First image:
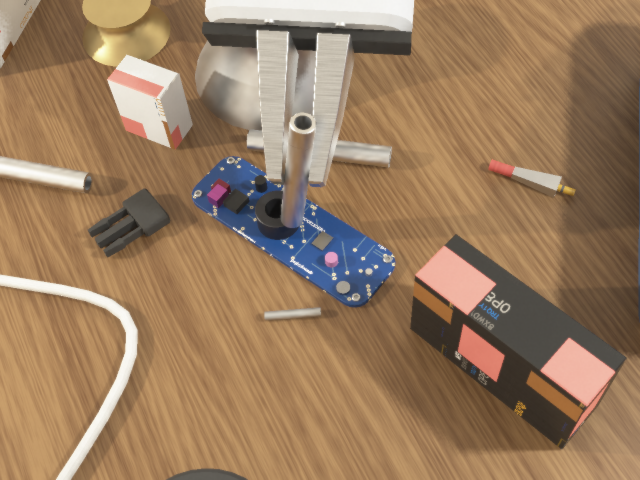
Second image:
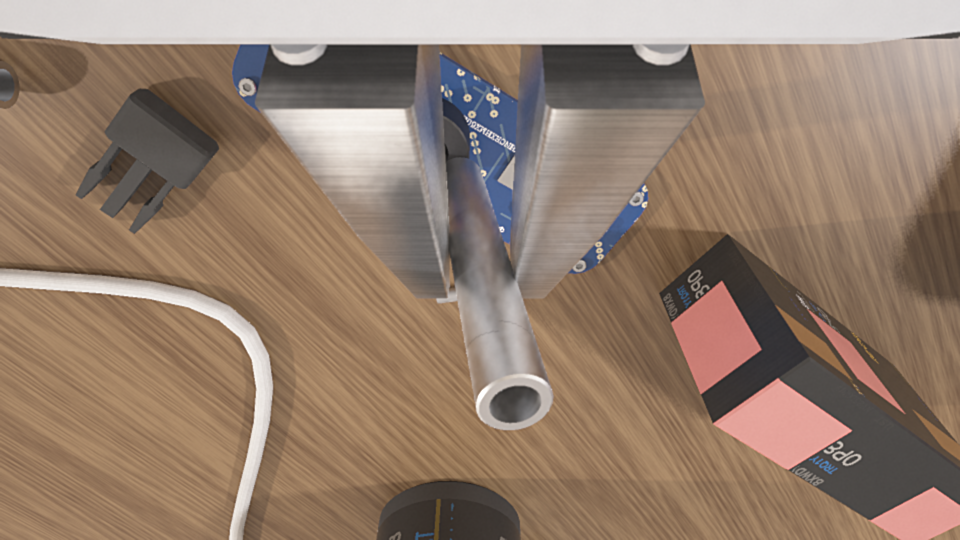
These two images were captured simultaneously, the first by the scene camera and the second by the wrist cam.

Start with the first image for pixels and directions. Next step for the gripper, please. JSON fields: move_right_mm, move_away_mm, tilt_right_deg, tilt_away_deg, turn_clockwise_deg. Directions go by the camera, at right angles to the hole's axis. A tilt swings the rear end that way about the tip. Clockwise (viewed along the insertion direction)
{"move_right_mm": -7.2, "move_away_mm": 8.2, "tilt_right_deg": -8, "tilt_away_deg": 1, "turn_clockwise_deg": 0}

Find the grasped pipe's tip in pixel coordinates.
(291, 218)

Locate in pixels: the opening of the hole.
(276, 208)

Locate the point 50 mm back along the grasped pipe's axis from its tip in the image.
(298, 162)

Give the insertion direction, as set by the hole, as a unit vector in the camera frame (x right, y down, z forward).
[0.05, 0.52, 0.85]

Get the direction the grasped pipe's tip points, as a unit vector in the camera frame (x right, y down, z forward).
[-0.09, 0.51, 0.85]

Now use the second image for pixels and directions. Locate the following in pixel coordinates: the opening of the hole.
(424, 155)

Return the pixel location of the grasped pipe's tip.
(459, 178)

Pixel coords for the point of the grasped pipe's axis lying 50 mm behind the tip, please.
(486, 287)

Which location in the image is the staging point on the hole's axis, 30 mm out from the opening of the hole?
(414, 211)

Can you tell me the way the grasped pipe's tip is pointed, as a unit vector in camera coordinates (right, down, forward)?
[-0.13, -0.55, 0.82]

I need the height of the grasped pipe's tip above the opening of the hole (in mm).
0.9 mm

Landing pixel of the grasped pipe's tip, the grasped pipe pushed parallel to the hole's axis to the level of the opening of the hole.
(459, 176)

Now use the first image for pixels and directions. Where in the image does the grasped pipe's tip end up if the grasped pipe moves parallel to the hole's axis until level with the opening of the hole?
(292, 219)

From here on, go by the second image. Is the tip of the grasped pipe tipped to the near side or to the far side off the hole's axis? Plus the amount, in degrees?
far side, 2 degrees

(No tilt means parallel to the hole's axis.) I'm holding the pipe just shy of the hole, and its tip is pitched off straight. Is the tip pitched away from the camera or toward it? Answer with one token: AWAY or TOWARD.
AWAY
